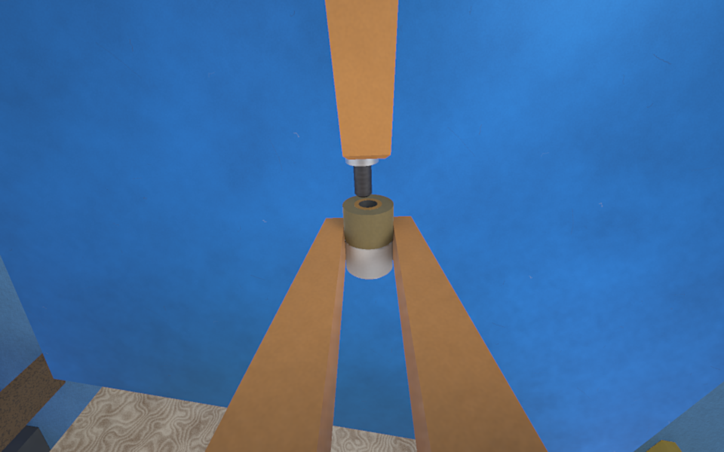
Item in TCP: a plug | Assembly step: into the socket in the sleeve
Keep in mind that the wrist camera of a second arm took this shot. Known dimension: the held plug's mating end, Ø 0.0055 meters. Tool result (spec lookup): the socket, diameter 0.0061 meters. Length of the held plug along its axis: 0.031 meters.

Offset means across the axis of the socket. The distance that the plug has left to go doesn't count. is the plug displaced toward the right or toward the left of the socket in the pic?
toward the left
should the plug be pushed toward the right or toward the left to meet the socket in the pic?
toward the right
